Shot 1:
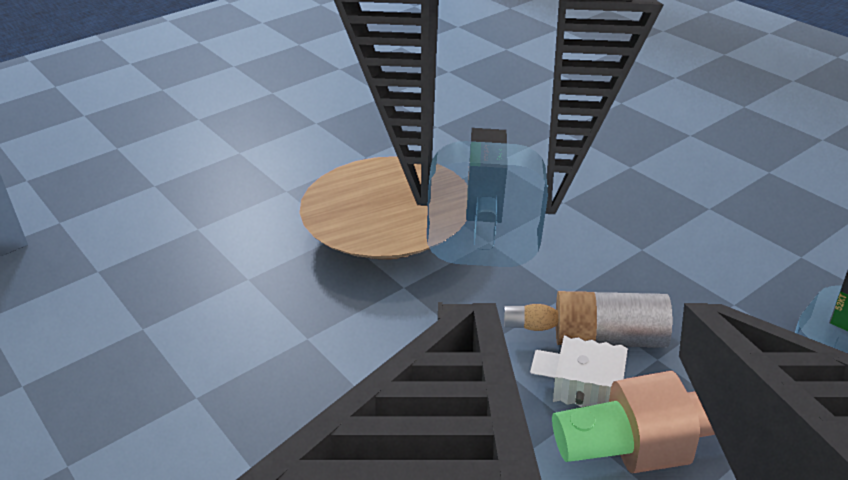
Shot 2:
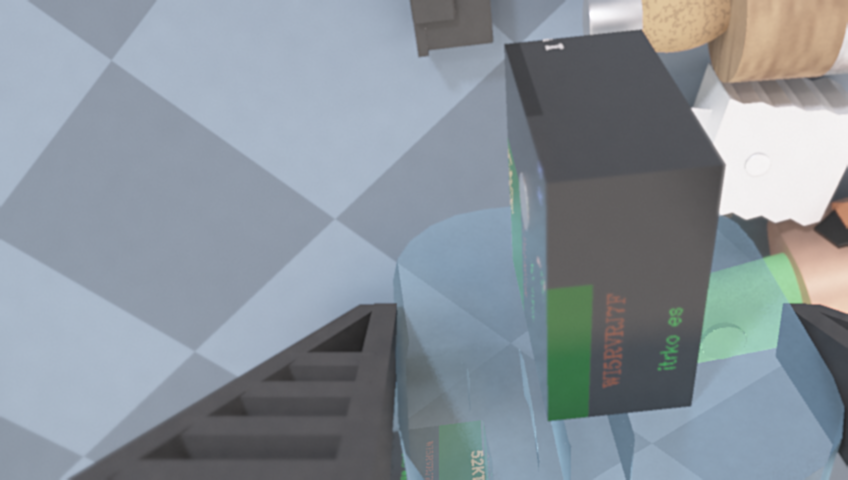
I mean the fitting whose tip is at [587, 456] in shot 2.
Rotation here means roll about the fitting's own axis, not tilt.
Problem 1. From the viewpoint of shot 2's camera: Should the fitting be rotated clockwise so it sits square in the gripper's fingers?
yes
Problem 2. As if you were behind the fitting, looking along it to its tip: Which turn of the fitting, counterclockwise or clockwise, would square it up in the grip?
clockwise
